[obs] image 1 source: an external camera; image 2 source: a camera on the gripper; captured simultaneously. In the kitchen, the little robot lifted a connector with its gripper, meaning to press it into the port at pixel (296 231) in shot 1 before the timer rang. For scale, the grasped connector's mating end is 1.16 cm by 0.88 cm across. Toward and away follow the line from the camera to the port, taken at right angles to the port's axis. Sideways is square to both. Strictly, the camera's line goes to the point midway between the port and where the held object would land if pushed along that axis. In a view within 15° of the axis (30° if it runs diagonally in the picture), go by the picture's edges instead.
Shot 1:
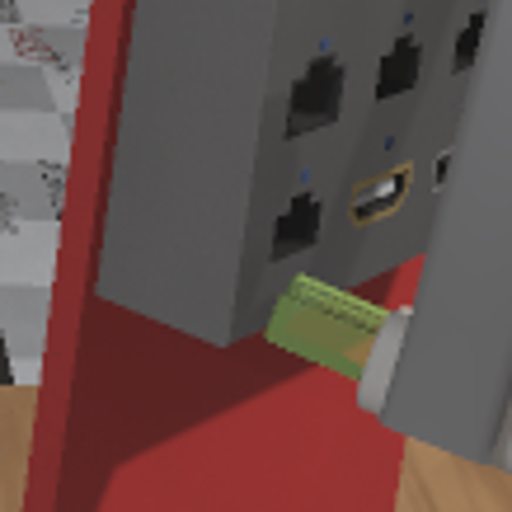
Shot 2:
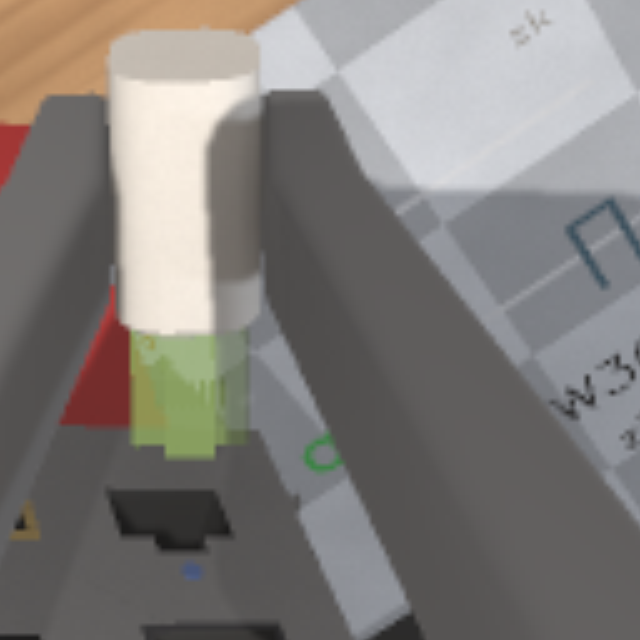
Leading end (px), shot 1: x=282, y=312
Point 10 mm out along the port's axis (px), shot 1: x=354, y=253
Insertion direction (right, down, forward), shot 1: [-0.84, -0.18, 0.52]
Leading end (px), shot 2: x=189, y=428
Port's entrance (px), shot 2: x=169, y=512
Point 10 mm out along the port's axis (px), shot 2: x=194, y=434
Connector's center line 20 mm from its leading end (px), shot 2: x=187, y=259
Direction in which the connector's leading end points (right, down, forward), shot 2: [0.01, 0.91, 0.42]
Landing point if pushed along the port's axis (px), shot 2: x=184, y=446
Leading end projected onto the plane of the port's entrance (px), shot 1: x=269, y=307
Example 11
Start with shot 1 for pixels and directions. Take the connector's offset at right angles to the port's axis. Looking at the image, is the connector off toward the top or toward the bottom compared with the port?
It's off toward the bottom of the image.
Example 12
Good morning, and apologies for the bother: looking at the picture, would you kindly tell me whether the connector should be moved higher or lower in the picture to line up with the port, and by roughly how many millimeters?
Higher, by 11.1 mm
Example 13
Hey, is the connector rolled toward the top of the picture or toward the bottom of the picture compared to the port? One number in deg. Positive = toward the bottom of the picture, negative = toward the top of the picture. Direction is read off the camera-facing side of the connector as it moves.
-16
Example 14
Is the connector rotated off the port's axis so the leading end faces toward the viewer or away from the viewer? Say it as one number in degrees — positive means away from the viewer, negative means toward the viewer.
-16
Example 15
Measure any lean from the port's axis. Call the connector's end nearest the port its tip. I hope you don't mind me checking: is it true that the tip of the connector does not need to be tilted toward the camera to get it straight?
Yes
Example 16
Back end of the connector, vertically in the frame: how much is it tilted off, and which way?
2°, down
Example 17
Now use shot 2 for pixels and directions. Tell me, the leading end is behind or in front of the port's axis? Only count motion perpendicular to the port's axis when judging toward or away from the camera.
Behind
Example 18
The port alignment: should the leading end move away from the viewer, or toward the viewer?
Toward
